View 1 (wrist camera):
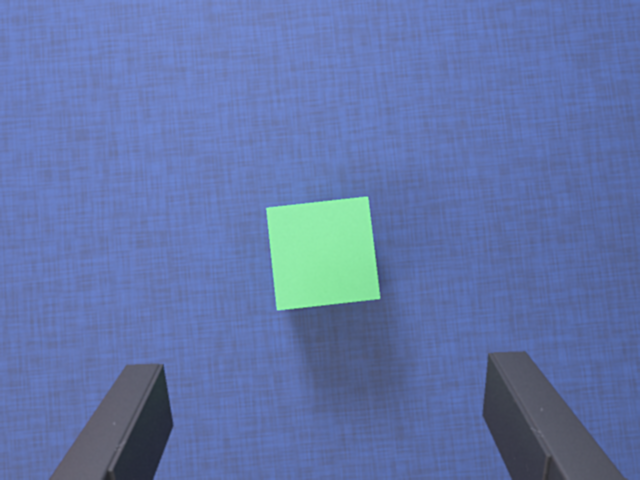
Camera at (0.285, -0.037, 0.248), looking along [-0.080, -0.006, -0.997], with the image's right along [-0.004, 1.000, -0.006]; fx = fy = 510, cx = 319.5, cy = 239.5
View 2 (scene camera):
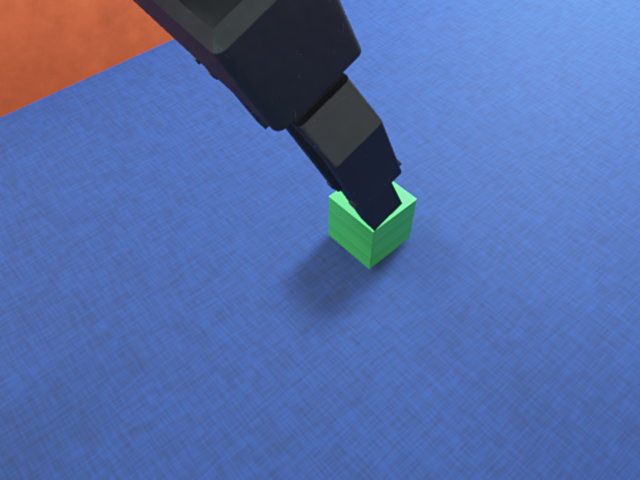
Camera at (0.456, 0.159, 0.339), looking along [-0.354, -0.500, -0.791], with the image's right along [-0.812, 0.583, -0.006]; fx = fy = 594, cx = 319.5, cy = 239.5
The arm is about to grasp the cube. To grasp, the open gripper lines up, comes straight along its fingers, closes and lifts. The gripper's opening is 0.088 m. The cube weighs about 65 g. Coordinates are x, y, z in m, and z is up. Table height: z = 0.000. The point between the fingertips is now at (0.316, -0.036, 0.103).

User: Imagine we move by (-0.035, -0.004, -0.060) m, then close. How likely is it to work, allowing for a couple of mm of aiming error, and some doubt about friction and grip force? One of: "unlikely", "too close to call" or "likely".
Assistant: too close to call

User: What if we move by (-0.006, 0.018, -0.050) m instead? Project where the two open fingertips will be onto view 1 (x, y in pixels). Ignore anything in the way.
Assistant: (256, 349) and (489, 341)

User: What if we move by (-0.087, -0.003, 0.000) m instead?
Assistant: (168, 89) and (469, 79)

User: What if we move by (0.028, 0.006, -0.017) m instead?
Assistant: (202, 477) and (489, 468)

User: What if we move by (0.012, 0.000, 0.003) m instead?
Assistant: (164, 441) and (489, 430)
